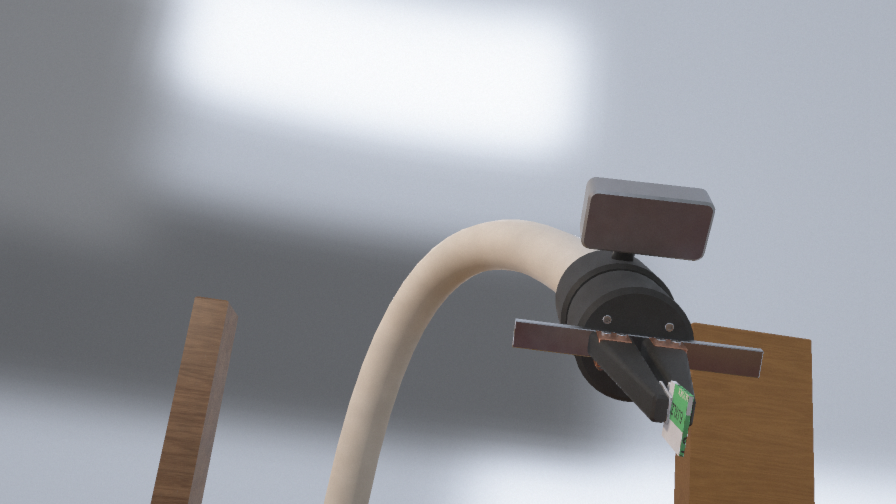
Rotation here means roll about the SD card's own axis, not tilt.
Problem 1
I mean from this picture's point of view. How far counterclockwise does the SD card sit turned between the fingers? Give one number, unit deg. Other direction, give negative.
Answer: -3

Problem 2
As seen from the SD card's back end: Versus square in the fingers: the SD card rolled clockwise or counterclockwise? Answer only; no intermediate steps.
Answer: Counterclockwise

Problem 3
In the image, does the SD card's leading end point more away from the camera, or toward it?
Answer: Toward

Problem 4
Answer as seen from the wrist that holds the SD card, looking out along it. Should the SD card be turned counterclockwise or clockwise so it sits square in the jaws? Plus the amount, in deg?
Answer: 3° clockwise
